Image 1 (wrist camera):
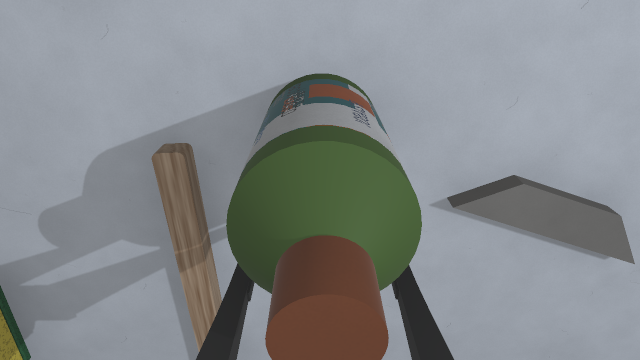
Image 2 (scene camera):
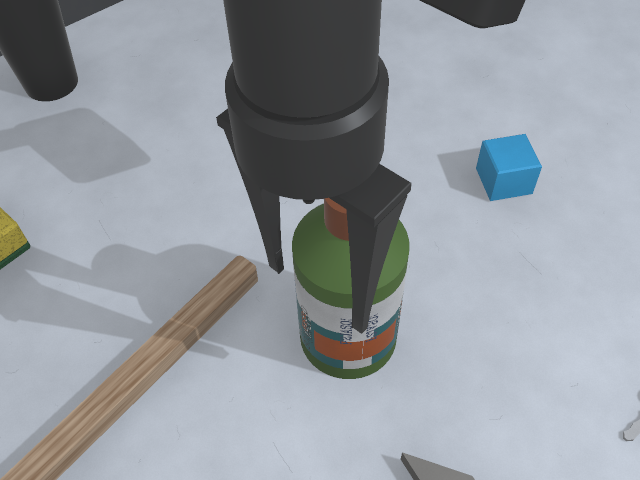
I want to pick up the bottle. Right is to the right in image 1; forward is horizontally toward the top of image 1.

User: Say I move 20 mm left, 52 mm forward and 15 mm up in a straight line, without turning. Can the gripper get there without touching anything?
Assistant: No.
